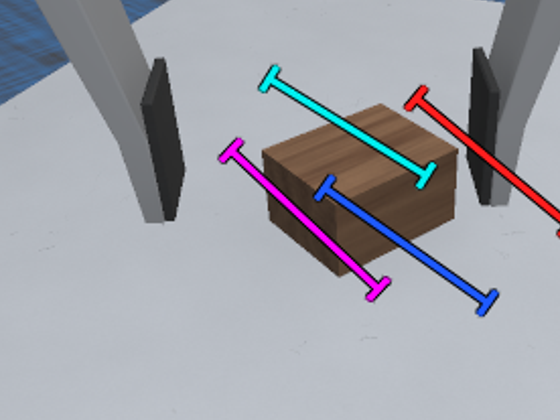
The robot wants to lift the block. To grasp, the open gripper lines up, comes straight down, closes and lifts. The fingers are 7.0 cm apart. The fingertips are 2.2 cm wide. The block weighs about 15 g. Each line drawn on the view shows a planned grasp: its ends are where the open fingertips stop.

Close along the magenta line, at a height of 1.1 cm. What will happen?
It's held firmly, and lifts cleanly.
